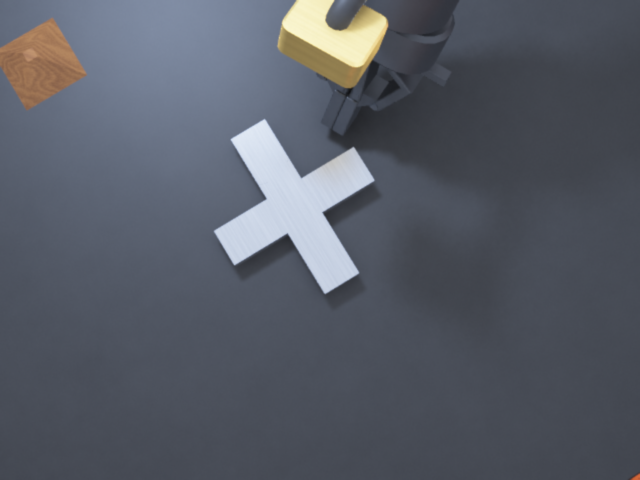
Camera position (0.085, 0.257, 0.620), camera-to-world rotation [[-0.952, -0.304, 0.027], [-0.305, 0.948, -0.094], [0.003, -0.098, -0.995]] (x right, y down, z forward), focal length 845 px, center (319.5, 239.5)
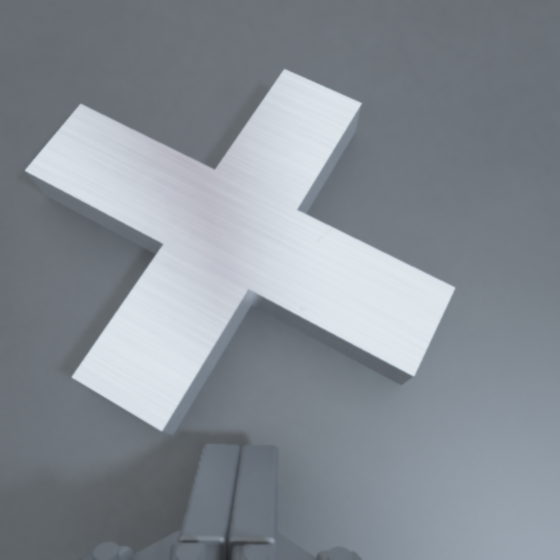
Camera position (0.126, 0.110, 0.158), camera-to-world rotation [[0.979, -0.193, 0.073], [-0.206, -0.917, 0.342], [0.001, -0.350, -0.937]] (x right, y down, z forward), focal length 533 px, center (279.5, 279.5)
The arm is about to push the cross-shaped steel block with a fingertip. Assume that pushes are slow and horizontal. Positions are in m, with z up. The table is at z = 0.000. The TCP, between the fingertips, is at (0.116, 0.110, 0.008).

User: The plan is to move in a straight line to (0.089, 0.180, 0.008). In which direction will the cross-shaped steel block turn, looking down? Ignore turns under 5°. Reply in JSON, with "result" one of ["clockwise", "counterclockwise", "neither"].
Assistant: {"result": "clockwise"}

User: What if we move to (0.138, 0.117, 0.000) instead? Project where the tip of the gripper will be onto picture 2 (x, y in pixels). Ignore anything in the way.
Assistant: (312, 444)
